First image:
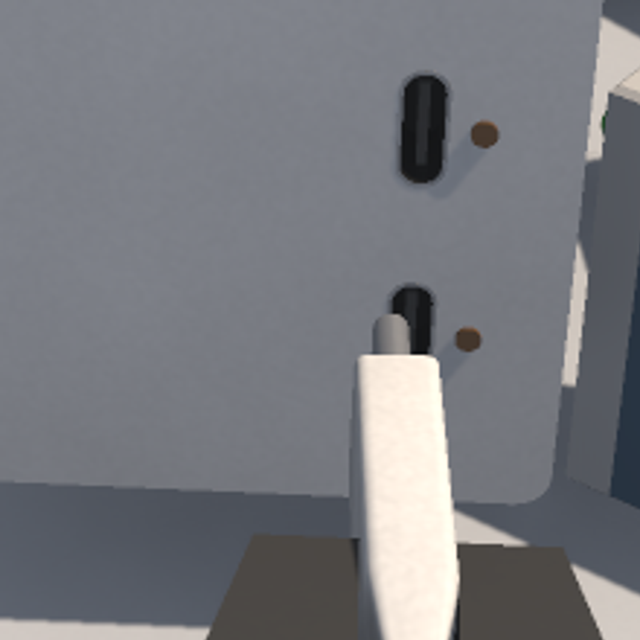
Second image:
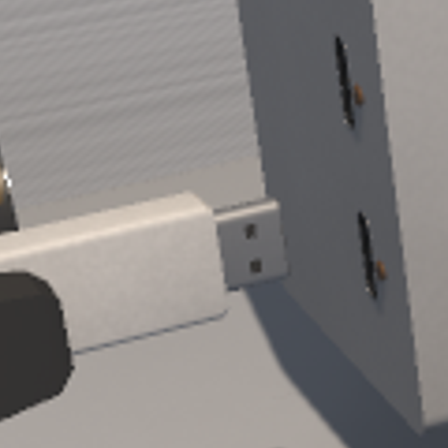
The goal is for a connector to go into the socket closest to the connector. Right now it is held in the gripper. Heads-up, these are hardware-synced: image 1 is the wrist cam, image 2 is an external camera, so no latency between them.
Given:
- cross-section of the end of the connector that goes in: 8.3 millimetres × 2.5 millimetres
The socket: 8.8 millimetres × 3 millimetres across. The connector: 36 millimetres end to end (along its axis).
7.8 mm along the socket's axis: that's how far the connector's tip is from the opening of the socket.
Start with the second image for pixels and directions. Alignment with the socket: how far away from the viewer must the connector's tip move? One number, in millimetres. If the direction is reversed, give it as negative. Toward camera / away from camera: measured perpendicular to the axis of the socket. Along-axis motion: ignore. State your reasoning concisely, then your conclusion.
The second image: tip at x=281, y=237, socket at x=367, y=256
The first image: tip at x=388, y=359, socket at x=410, y=335
Let g be the gap along the axis, d the offset away from the second image's camera, and s the offset downward in the second image
s ≈ -3.6 mm
In the second image it looks 7.6 mm out along the axis: 0.96 g + 0.26 d = 7.6
In the first image it looks -1.5 mm across the axis (right is positive): -0.94 d + 0.33 s = -1.5
Solving: g = 7.8 mm, d = 0.3 mm
=> -0.3
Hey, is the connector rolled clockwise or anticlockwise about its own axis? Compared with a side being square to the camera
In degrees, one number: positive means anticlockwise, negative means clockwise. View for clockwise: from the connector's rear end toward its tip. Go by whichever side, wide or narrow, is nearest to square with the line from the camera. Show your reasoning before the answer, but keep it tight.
Across its tip, its midline runs from x=275, y=197 to x=287, y=276
Square to the camera, that would run from x=270, y=195 to x=292, y=278
So it's rolled about 22° clockwise
=> -22
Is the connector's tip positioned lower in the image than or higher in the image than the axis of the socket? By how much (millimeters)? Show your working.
Tip at x=281, y=237, socket at x=367, y=256
Gap along the axis ≈ 7.8 mm
Pushed straight in, it lands at x=358, y=220
Its miss has a component of 37.2 px toward the top of the picture
Scale that way ≈ 10.33 px/mm
Offset = 37.2 / 10.33 = 3.6 mm
=> Higher, 3.6 mm
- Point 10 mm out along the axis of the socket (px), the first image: x=409, y=415
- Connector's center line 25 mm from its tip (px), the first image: x=404, y=587
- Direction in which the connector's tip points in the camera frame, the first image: [-0.05, -0.60, 0.80]
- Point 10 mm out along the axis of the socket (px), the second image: x=269, y=278
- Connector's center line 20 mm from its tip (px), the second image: x=78, y=285
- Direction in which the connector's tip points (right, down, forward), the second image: [0.87, -0.27, 0.41]
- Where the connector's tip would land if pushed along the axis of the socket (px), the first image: x=389, y=298
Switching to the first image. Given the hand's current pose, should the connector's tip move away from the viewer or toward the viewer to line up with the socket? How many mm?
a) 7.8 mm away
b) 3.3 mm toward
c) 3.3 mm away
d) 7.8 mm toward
c
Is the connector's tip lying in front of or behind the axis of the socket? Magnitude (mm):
In front, 3.3 mm
